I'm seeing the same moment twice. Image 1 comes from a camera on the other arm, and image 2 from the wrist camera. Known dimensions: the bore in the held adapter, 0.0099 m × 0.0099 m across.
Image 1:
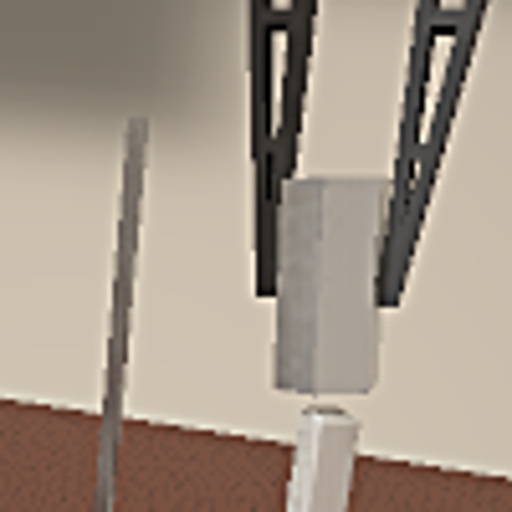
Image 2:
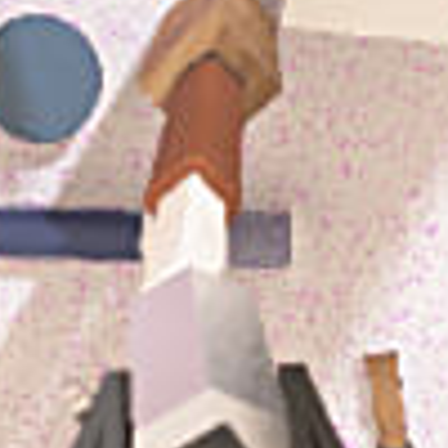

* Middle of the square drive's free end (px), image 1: (331, 412)
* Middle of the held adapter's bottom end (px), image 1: (325, 388)
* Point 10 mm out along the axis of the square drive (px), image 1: (338, 364)
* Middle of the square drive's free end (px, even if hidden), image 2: (177, 301)
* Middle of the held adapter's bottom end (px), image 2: (192, 328)
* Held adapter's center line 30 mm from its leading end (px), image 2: (206, 421)
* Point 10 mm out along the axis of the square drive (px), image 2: (174, 326)
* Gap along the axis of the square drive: 4.2 mm
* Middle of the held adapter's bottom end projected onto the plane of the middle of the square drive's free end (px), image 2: (194, 317)
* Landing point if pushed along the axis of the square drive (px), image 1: (322, 407)

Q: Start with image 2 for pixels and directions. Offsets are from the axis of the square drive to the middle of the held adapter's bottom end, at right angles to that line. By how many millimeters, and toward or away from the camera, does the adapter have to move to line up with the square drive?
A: 2.5 mm toward the camera.

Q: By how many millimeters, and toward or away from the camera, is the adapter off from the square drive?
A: 2.5 mm away from the camera.

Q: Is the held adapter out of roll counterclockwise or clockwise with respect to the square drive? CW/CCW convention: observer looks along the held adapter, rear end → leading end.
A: Clockwise

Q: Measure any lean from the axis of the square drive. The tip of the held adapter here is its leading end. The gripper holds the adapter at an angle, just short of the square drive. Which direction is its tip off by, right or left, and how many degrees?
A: Left, 6 degrees
